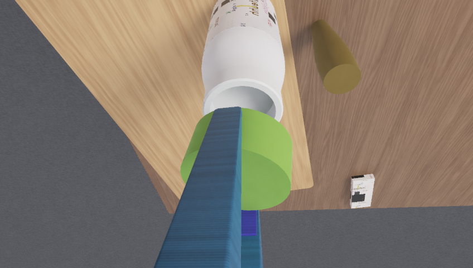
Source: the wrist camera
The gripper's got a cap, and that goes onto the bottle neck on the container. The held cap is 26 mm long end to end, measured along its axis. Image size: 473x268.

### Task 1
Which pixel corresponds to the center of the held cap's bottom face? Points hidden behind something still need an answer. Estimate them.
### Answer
(242, 144)

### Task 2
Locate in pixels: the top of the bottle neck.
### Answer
(242, 113)

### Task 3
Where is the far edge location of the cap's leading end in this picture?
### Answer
(242, 172)

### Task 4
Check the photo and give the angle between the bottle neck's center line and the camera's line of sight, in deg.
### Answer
42°

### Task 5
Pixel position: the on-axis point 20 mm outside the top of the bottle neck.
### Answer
(242, 135)

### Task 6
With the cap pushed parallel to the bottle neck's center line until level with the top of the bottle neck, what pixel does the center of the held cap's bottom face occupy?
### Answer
(242, 113)

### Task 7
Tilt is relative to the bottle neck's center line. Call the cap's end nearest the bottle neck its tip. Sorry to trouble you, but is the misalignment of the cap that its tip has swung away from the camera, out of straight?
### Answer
No

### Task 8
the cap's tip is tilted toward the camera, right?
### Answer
yes

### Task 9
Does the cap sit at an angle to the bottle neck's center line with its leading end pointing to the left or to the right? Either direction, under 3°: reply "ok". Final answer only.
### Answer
right

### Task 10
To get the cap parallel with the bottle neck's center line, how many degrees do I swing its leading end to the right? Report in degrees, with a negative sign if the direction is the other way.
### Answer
-9
